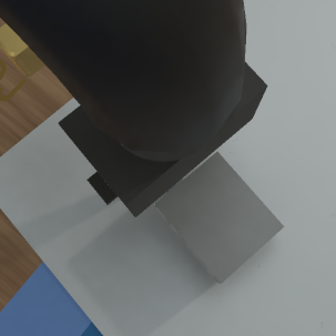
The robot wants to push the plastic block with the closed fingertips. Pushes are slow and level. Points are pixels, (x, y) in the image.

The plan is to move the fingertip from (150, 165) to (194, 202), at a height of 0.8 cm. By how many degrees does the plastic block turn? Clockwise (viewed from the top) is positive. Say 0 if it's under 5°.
0
